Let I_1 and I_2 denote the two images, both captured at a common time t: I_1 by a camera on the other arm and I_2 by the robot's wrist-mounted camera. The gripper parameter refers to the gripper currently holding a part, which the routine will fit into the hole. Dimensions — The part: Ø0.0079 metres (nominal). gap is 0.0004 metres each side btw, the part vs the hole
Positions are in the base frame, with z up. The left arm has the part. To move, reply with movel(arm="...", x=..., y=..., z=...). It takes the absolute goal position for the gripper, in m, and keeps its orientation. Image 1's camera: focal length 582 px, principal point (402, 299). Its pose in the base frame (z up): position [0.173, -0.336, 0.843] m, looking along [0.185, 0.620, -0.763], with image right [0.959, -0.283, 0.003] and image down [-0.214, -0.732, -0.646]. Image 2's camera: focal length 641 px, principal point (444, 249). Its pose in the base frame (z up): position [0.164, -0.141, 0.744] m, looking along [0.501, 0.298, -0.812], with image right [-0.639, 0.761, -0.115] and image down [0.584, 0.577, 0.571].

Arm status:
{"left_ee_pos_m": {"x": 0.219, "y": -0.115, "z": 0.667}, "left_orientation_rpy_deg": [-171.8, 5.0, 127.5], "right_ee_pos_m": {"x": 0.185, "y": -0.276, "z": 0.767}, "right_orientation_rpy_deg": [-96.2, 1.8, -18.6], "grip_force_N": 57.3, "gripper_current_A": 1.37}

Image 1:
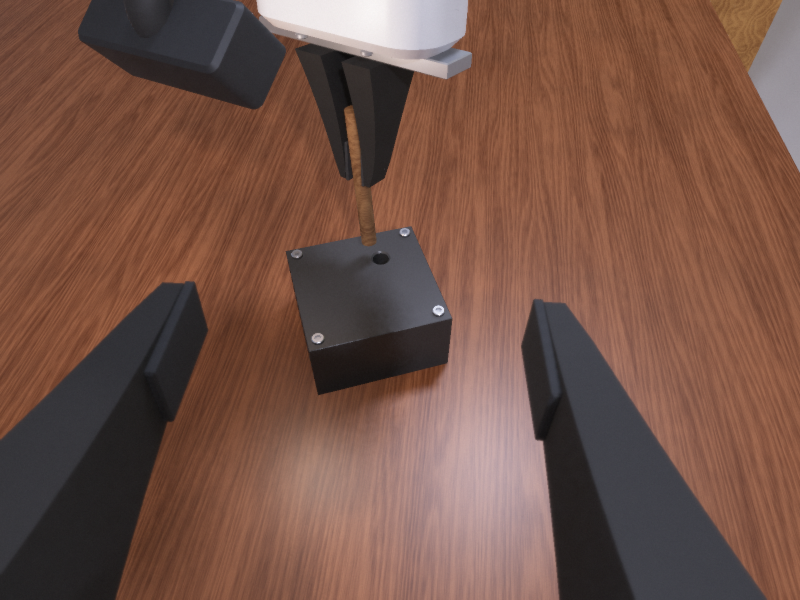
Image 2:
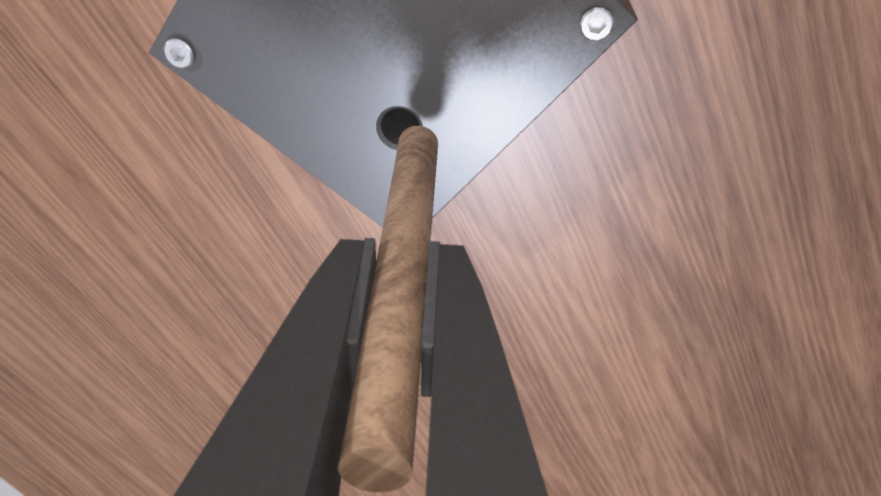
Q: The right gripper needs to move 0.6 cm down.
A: movel(arm="right", x=0.185, y=-0.276, z=0.761)

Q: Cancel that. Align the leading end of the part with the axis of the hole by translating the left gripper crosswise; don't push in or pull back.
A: movel(arm="left", x=0.224, y=-0.118, z=0.667)

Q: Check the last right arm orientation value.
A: [-96.2, 1.8, -18.6]
